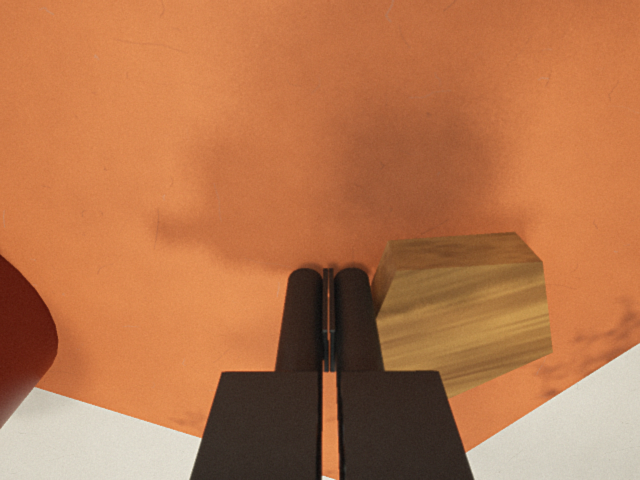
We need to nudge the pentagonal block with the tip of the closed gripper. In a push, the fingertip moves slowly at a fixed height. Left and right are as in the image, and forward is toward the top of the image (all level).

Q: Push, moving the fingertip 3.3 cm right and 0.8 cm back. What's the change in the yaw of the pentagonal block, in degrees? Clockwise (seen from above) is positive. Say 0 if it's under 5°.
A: 0

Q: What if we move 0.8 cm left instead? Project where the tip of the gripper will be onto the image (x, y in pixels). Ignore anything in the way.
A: [305, 287]

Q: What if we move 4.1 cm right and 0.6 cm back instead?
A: [436, 301]
